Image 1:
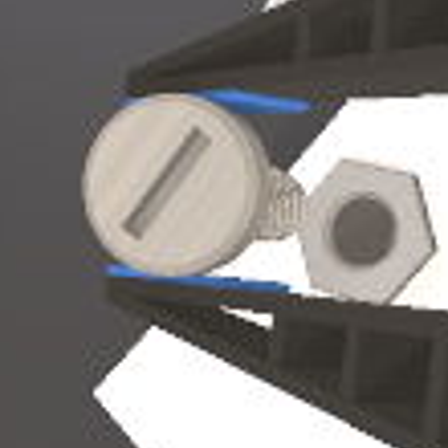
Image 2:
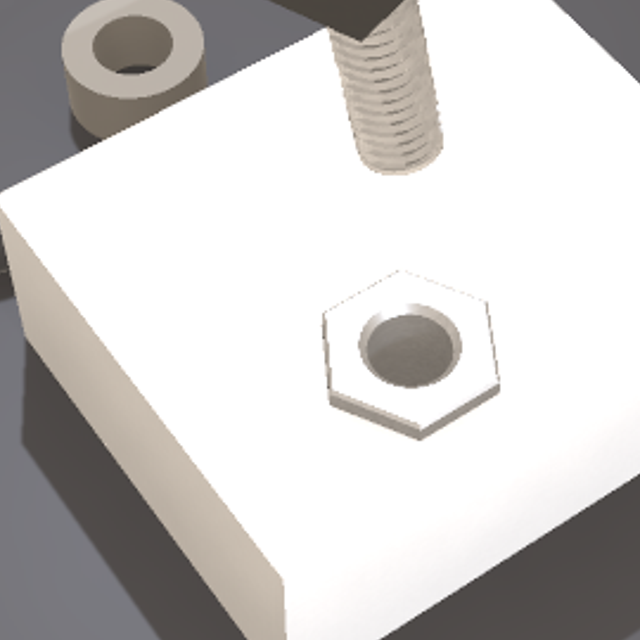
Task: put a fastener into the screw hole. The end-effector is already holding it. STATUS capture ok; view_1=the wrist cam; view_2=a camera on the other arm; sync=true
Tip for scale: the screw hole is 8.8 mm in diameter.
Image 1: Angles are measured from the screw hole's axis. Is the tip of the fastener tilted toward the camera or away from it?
away

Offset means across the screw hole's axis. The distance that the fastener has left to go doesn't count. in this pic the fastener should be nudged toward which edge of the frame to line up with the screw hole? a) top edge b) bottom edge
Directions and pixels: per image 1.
b

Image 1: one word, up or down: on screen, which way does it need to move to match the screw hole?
down

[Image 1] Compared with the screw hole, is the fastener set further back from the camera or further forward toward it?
Further forward

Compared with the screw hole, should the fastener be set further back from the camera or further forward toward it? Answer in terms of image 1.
Further back
